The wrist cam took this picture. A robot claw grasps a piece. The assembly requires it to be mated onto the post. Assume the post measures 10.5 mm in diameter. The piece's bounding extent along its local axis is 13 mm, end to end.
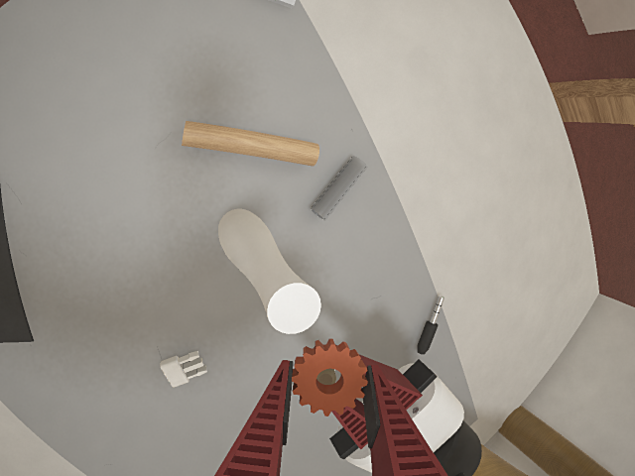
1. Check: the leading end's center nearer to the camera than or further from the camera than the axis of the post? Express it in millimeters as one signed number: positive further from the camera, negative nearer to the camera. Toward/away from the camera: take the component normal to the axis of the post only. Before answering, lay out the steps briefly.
Leading end at (328, 373), post at (325, 379)
Gap along the axis ≈ 6.5 mm
Pushed straight on, it lands at (327, 369)
Its miss has a component of 10.3 px nearer to the camera
Scale that way ≈ 1.93 px/mm
Offset = 10.3 / 1.93 = 5.3 mm
So: -5.3
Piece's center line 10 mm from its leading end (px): (329, 379)
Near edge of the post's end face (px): (324, 373)
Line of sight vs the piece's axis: 18°
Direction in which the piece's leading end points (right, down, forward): [-0.02, 0.09, 1.00]
